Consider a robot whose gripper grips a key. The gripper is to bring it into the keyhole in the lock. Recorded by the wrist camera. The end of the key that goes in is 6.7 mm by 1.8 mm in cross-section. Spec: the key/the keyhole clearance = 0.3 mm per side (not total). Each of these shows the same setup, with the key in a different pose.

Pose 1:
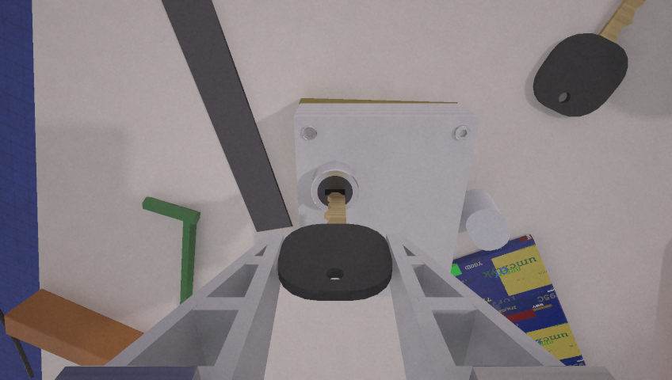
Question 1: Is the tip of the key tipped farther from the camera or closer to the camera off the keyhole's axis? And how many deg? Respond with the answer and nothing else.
0.0°
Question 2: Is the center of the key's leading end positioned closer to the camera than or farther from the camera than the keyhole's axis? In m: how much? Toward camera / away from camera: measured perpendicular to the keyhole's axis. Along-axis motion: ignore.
0.0000 m
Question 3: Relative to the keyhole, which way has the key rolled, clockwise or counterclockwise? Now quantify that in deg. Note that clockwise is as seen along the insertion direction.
0.0°
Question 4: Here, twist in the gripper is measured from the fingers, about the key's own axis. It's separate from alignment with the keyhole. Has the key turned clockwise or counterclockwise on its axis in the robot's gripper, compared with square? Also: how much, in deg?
0.0°
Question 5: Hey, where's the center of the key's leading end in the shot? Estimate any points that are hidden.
[335, 194]
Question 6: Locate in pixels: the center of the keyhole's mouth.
[335, 192]
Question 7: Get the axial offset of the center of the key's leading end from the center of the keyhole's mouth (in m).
0.0021 m

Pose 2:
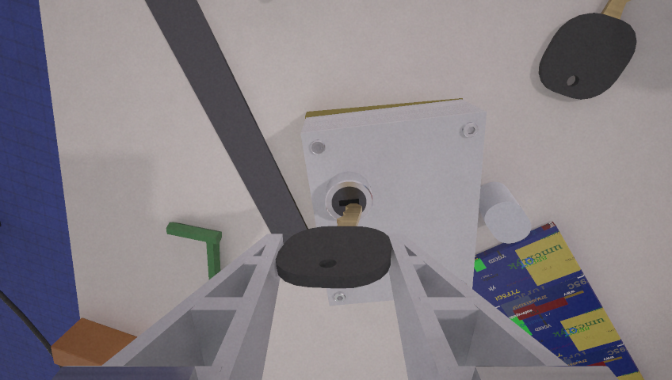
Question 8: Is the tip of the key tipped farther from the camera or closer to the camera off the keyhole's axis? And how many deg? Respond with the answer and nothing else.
Farther, 9.6°
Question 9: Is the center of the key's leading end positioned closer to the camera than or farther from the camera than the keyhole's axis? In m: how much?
Farther, 0.0003 m
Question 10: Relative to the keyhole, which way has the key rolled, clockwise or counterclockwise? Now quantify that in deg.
Clockwise, 1.8°
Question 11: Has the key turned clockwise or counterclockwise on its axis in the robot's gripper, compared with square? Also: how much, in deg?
Counterclockwise, 4.1°
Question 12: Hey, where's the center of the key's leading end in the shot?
[353, 205]
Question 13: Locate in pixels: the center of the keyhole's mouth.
[349, 202]
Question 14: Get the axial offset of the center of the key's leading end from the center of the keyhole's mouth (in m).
0.0023 m

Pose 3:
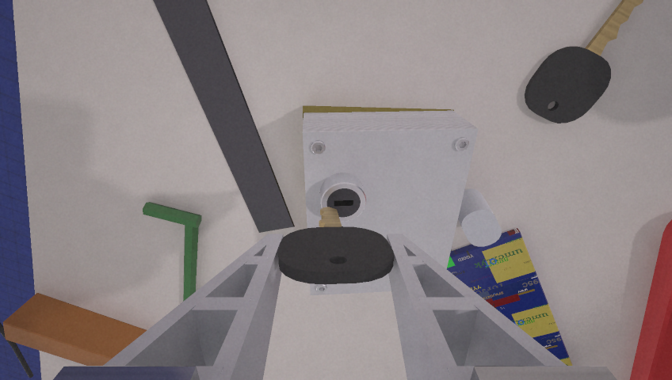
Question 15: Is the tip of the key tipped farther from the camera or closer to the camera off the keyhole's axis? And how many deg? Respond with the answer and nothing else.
Farther, 15.5°
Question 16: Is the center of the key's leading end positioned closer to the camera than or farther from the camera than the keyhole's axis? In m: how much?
Closer, 0.0018 m
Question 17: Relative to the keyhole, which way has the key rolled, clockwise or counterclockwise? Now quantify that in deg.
Clockwise, 1.4°
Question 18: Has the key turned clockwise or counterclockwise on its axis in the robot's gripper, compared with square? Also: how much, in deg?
Clockwise, 0.3°
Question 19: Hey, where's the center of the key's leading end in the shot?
[326, 209]
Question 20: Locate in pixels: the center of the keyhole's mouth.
[343, 203]
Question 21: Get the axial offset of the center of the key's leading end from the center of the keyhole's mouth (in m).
0.0058 m

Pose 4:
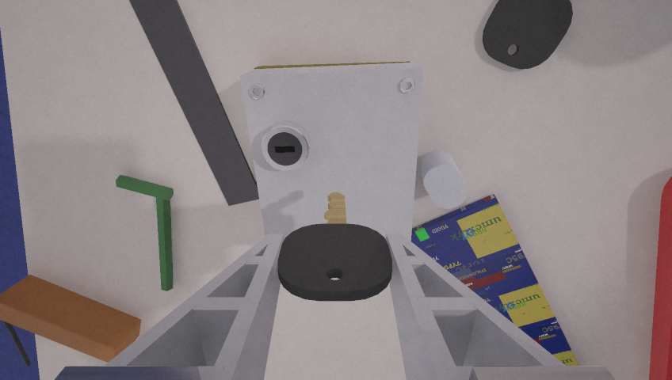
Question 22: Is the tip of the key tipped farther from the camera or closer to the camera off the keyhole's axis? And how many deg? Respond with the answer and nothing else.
0.0°
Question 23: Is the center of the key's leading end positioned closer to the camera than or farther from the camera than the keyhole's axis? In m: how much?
Farther, 0.0090 m
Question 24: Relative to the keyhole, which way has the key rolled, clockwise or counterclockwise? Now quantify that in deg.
Clockwise, 2.3°
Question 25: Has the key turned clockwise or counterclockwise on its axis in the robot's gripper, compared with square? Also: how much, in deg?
0.0°
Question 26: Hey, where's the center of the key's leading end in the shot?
[335, 194]
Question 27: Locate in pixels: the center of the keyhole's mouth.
[284, 149]
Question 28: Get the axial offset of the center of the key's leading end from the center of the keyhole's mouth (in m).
0.0107 m

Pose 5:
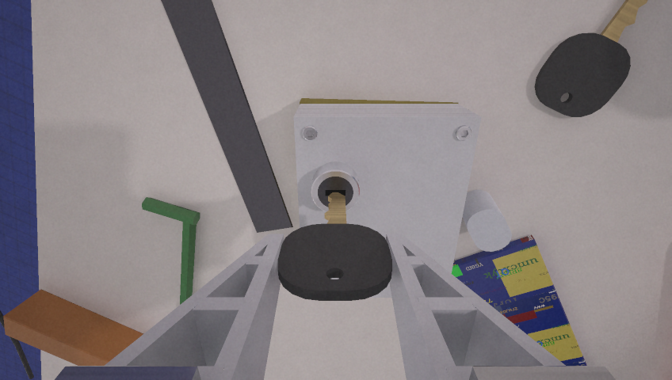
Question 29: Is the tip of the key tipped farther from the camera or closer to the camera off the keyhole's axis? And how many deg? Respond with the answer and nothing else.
Farther, 0.1°
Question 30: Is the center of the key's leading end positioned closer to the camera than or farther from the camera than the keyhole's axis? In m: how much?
Farther, 0.0001 m
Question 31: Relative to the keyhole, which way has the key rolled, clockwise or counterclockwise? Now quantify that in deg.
0.0°
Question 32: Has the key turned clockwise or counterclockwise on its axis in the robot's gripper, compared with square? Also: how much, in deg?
0.0°
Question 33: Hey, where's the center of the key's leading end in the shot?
[335, 194]
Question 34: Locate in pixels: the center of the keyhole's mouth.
[335, 192]
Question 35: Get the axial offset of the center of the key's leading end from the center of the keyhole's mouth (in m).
0.0013 m

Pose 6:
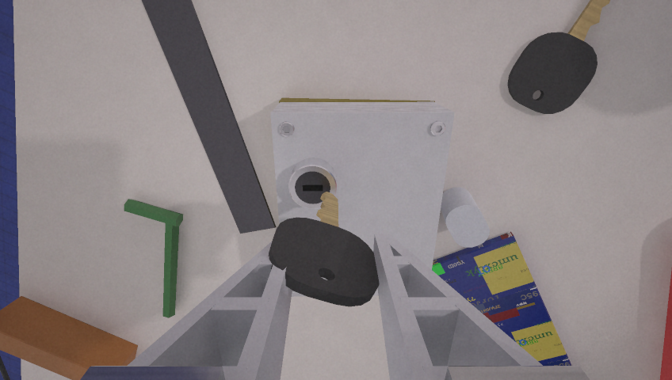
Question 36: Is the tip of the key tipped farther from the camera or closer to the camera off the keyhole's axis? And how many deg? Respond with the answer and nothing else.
Closer, 1.8°
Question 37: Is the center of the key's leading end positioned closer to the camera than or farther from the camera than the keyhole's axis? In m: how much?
Farther, 0.0009 m
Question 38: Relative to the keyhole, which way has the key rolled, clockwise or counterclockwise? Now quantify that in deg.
Clockwise, 20.5°
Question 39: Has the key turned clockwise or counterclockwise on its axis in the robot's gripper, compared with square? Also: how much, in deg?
Clockwise, 20.5°
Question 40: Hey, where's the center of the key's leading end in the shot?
[328, 194]
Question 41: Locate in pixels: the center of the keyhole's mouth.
[312, 188]
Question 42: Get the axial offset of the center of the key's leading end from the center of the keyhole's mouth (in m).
0.0030 m
